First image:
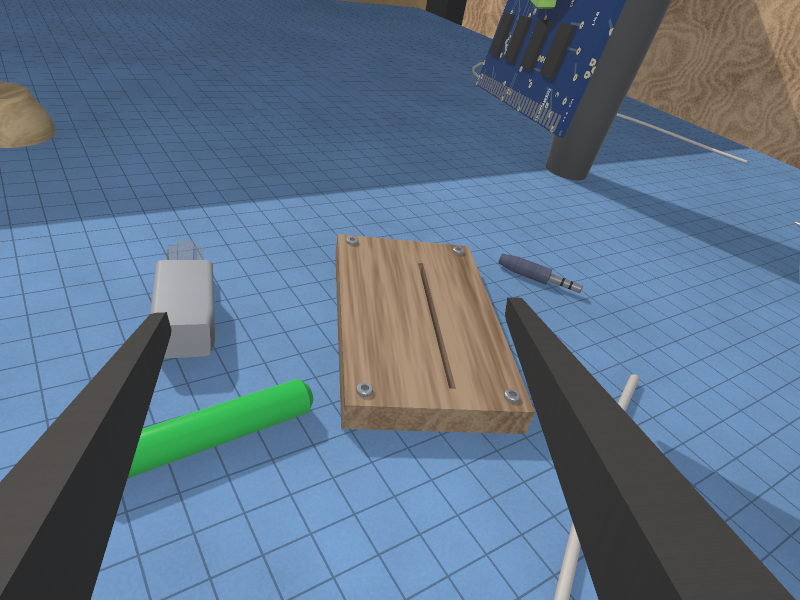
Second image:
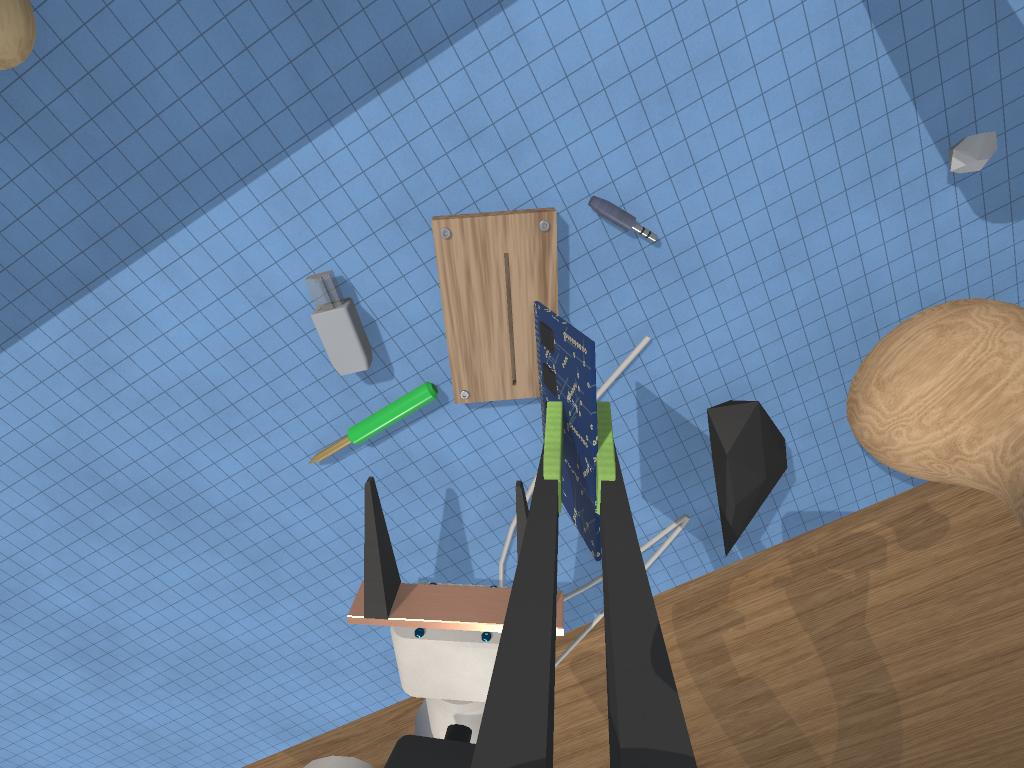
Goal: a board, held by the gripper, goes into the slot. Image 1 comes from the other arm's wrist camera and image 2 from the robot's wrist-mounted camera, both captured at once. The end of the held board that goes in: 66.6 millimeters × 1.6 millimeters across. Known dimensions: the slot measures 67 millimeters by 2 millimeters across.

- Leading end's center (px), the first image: (511, 106)
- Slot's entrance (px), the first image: (434, 316)
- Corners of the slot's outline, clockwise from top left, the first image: (417, 263), (423, 264), (455, 386), (448, 386)
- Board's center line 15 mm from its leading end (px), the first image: (534, 48)
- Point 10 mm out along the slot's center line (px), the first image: (440, 292)
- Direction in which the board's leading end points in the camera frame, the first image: [-0.32, 0.85, 0.43]
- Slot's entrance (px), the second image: (510, 323)
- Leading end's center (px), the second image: (541, 393)
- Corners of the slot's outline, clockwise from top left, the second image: (504, 255), (508, 254), (516, 383), (512, 384)
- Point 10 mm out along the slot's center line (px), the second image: (512, 331)
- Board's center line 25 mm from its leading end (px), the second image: (564, 421)
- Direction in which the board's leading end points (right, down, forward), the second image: [-0.23, -0.34, 0.91]
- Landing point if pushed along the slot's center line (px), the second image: (524, 319)
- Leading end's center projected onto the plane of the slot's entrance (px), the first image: (452, 315)
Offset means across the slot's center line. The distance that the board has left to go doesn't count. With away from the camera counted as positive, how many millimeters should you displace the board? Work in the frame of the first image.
-3.3 mm
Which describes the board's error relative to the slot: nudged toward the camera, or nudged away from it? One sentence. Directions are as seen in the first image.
It's nudged away from the camera.
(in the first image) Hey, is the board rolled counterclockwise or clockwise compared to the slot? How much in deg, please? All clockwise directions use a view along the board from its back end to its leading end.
0.6° counterclockwise
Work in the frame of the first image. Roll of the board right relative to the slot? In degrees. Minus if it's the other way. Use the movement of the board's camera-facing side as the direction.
0.6
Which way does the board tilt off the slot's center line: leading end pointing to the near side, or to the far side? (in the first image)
Near side
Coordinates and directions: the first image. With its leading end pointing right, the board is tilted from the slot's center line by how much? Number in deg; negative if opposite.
-7.2
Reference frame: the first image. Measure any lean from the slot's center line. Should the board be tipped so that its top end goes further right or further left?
left
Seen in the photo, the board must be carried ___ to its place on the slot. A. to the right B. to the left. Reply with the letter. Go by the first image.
B
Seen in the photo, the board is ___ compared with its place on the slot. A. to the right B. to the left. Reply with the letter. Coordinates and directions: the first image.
A
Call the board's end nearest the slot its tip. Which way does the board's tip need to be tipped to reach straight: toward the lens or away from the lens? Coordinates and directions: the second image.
Toward the lens, by 5.7°.
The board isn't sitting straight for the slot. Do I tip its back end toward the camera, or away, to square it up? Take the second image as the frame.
Away
